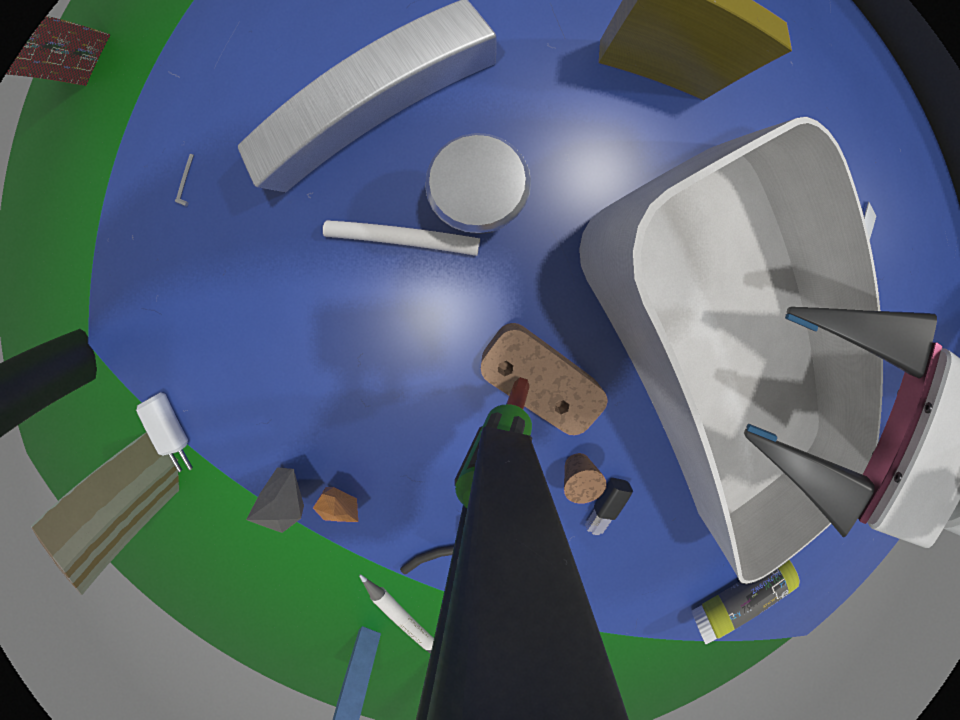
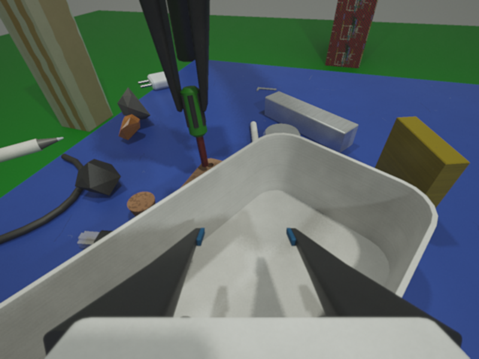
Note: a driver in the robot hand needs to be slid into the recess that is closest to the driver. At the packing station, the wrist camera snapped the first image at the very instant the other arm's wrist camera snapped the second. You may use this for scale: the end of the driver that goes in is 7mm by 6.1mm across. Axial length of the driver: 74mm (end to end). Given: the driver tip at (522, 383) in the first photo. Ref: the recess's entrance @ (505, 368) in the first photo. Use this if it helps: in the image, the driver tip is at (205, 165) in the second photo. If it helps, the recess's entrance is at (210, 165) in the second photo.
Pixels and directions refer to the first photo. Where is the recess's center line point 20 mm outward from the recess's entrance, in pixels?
(507, 385)

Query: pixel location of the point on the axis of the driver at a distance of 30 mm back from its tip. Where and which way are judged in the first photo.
(511, 417)

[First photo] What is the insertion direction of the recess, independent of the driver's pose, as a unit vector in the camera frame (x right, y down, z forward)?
[0.03, -0.33, 0.95]

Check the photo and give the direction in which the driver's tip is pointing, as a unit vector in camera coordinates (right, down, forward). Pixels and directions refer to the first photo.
[0.23, -0.36, 0.90]

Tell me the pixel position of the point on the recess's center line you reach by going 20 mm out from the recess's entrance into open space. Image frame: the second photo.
(208, 148)

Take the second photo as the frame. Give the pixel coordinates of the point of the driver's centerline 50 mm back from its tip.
(195, 115)

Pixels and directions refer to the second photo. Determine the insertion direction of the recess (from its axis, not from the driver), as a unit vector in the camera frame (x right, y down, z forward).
[0.02, 0.74, 0.68]

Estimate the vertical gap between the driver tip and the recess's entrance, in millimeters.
5.7 mm

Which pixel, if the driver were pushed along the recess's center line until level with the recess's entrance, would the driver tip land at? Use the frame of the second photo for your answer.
(206, 170)

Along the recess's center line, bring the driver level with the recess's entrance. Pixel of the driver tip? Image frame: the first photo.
(521, 379)

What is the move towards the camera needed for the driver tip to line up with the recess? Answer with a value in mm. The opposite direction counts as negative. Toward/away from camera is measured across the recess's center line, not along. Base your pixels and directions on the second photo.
-7.4

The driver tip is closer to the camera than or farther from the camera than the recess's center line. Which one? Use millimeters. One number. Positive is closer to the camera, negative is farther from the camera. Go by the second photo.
7.4

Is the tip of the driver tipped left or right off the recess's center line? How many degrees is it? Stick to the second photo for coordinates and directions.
Right, 3°

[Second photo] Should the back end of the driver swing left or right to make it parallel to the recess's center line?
Right

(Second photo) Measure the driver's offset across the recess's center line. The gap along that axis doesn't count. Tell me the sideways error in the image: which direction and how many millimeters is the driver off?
Left, 4.8 mm

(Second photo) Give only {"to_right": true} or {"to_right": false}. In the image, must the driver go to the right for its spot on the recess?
{"to_right": true}

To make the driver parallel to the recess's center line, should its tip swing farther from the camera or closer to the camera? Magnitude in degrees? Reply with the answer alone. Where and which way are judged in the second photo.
Farther, 12°

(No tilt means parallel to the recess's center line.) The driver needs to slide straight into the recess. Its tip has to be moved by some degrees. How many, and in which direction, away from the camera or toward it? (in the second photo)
12 degrees, away from the camera.

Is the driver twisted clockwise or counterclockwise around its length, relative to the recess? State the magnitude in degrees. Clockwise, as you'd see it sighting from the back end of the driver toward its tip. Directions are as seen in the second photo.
Counterclockwise, 22°

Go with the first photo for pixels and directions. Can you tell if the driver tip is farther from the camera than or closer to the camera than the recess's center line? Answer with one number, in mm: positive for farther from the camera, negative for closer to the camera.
6.1

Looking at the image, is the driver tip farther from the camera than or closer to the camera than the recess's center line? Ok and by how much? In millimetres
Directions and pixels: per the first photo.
Farther, 6.1 mm

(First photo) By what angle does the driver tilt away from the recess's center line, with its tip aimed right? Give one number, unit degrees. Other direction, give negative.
12
